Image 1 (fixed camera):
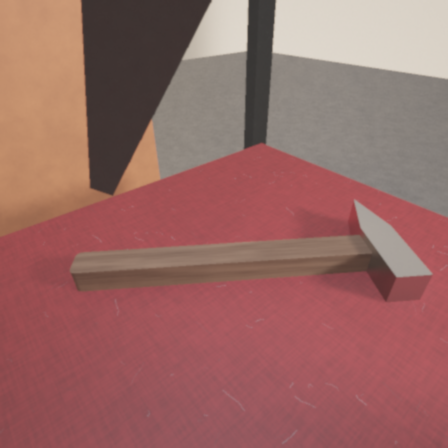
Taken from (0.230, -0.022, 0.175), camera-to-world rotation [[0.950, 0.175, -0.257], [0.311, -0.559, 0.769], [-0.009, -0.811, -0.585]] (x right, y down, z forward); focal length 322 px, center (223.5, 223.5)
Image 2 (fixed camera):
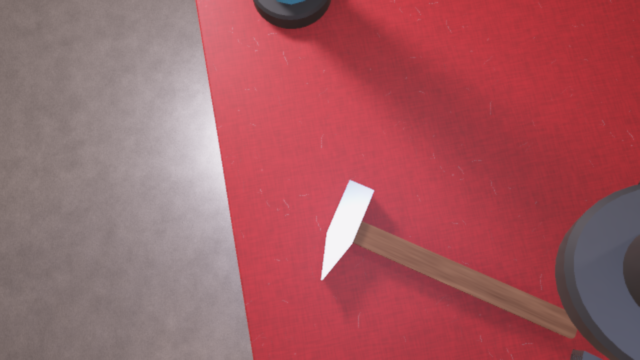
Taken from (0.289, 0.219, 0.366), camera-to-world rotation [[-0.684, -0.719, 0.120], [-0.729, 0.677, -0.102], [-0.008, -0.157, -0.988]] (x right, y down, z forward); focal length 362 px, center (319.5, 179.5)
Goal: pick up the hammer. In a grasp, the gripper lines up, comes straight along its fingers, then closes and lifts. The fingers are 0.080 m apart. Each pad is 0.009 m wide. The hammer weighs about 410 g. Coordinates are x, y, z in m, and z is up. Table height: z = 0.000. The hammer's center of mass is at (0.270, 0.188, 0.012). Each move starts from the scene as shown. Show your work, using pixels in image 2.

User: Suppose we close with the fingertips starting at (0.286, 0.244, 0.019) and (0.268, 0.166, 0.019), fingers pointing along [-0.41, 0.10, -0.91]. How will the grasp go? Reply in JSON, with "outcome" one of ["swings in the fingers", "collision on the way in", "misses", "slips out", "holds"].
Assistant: Open fingertips: (306, 258) and (378, 215)
Their height above the table: 0.019 m
Way in: clear.
The fingers overlap it by 0.009 m from their tips.
They meet a corner or a slope.
That's too steep for friction to hold.
Answer: {"outcome": "slips out"}

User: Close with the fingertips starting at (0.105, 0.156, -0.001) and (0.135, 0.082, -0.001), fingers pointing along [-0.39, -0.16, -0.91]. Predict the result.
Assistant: Open fingertips: (502, 334) and (530, 256)
Their height above the table: -0.001 m
Way in: a finger hits the table at (525, 254).
Answer: A finger hits the table on the way in.
